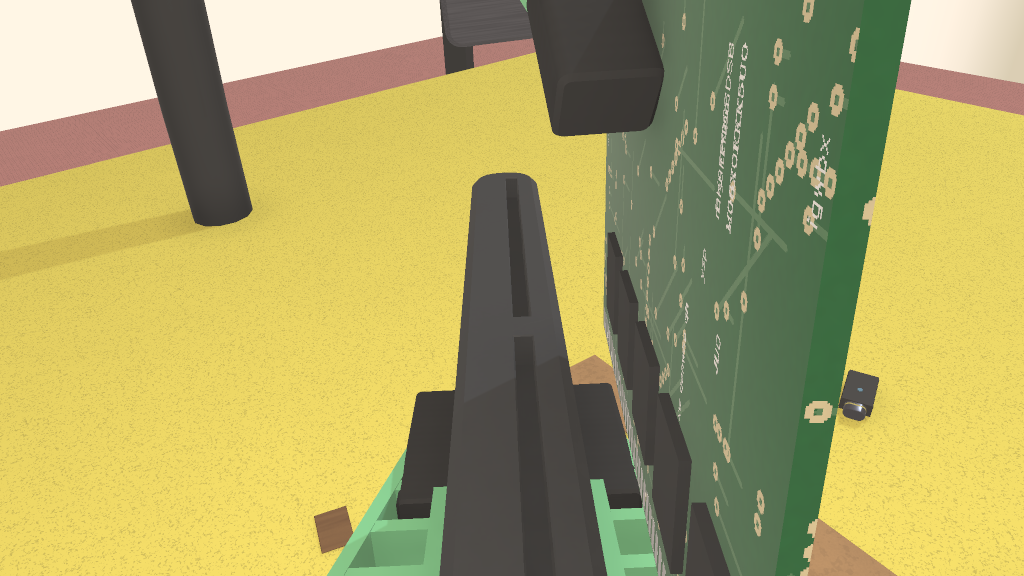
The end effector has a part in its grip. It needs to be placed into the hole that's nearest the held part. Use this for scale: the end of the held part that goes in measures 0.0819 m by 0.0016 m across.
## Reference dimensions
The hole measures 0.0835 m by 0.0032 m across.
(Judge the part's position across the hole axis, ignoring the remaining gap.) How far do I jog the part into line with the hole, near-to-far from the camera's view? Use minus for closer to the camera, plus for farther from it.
-2 mm
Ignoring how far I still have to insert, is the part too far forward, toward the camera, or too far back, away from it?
It's too far back.
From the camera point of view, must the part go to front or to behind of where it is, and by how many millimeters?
To front, 2 mm
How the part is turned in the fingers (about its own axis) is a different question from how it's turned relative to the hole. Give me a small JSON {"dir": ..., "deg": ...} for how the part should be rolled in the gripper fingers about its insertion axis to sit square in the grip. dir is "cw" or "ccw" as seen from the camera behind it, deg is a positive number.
{"dir": "ccw", "deg": 8}
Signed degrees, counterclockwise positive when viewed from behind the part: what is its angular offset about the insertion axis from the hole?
-2
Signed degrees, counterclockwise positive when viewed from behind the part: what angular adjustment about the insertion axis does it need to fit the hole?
+2
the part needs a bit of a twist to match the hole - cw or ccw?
ccw
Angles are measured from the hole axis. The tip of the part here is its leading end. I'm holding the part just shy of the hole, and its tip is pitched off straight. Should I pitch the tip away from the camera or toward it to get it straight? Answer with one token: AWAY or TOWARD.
AWAY
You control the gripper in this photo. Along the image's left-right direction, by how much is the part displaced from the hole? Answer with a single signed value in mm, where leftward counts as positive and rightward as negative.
-13 mm
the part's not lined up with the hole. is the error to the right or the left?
to the right
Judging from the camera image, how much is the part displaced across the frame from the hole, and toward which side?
13 mm toward the right
